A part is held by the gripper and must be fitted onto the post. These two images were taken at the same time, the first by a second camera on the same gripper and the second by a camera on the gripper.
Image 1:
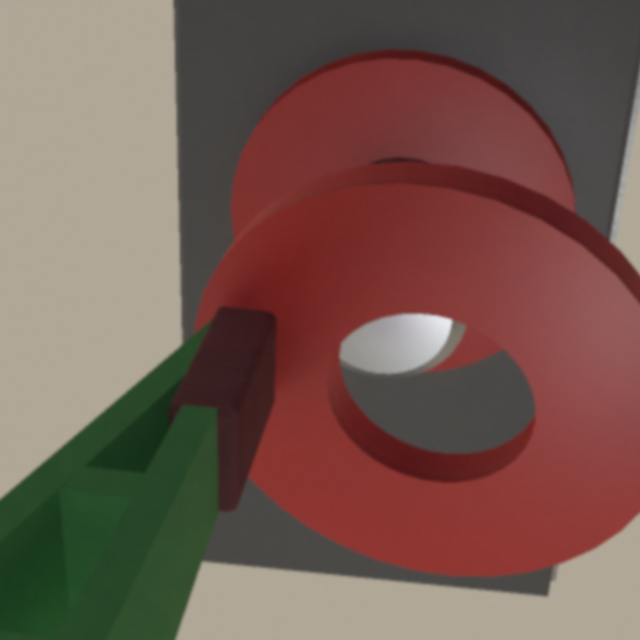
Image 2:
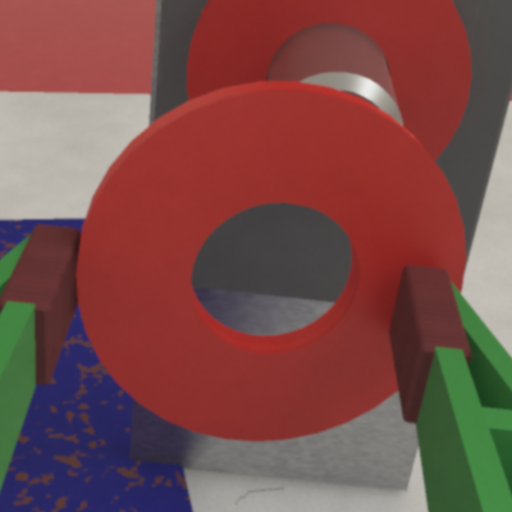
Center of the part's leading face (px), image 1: [440, 374]
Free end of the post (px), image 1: [382, 315]
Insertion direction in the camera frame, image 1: [0.02, -0.48, 0.88]
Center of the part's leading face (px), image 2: [271, 264]
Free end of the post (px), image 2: [334, 143]
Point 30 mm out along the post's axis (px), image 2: [346, 245]
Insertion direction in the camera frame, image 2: [0.02, -0.48, 0.88]
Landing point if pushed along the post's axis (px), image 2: [273, 182]
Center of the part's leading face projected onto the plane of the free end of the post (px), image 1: [454, 268]

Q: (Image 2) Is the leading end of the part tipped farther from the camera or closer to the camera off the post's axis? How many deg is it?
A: 5 degrees farther

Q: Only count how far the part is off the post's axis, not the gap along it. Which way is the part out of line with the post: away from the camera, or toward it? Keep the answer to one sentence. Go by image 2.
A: It is out of line away from the camera.

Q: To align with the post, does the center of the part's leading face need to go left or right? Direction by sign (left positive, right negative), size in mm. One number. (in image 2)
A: -9.5

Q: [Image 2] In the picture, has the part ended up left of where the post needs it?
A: Yes

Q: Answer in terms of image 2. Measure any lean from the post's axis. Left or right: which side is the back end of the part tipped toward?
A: Right

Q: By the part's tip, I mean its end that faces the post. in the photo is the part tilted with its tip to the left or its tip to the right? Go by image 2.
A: left

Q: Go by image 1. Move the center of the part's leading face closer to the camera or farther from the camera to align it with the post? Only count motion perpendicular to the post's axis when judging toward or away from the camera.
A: Farther

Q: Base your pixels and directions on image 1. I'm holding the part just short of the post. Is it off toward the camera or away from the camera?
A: It's off toward the camera.
